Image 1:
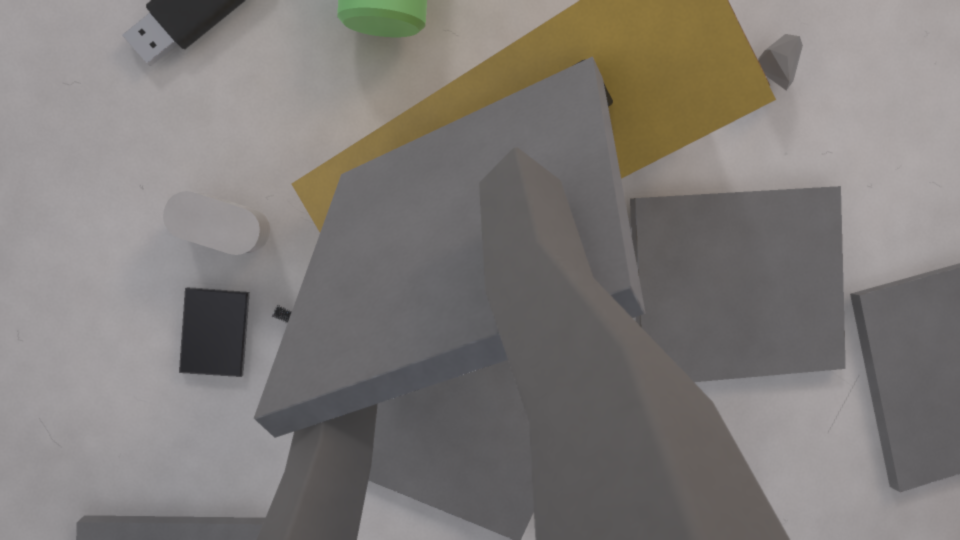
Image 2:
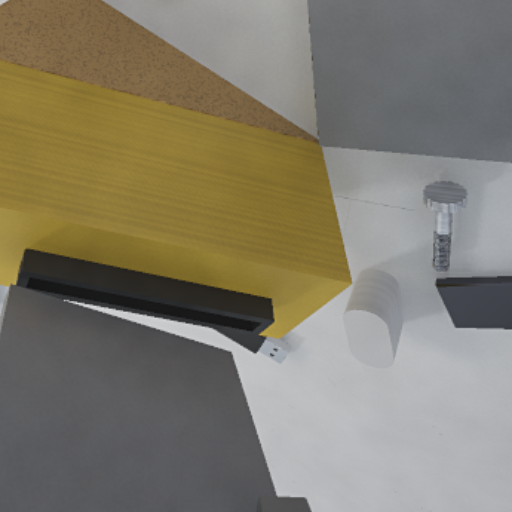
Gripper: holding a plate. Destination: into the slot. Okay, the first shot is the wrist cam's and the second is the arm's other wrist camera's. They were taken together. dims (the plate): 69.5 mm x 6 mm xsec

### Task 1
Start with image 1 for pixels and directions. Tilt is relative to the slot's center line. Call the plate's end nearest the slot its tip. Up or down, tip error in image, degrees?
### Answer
Up 25.7°
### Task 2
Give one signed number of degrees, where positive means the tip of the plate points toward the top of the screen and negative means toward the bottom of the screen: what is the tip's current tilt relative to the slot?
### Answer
25.7
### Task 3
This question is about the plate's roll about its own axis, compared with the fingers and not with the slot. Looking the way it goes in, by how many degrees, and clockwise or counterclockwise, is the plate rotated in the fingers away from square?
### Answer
It's rotated 21.1° clockwise away from square.
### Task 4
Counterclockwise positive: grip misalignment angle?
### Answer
-21.1°
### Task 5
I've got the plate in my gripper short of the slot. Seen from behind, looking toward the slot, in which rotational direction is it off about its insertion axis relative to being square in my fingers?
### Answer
Clockwise
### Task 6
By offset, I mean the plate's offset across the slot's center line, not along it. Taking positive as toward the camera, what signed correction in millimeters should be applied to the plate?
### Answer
-4.6 mm
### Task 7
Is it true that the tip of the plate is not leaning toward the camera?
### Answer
Yes
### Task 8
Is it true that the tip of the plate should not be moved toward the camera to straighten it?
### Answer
No
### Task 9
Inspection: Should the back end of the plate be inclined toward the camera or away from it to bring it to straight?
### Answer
The back end should be inclined 4.6° away from the camera.
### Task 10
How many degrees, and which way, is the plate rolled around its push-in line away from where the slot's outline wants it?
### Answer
6.4° clockwise.
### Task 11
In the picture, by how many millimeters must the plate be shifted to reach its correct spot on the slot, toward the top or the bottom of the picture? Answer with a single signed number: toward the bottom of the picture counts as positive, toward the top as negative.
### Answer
+6.8 mm
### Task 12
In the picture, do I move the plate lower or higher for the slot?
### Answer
Move it lower in the picture.
